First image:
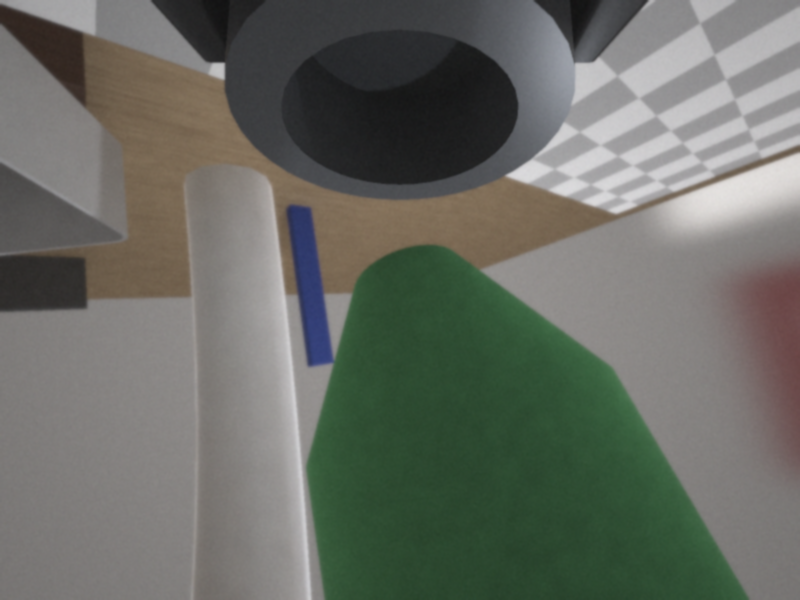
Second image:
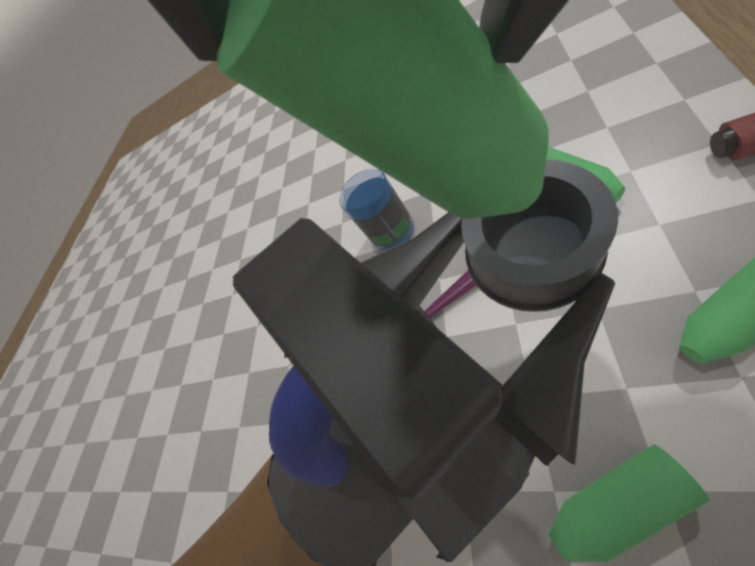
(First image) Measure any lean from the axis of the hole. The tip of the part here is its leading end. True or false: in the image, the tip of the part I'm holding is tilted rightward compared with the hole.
False

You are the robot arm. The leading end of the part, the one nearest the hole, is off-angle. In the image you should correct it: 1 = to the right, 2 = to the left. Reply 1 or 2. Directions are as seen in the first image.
1

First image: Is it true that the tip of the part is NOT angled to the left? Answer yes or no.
no

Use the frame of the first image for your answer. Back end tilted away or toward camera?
toward

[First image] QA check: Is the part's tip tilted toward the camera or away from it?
The tip is tilted 20° away from the camera.

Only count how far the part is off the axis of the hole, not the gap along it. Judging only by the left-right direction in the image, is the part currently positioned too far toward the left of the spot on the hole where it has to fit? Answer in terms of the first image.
No

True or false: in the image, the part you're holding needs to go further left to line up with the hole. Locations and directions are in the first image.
True

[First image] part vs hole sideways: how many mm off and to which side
1.0 mm, right

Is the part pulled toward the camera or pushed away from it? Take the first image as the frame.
pulled
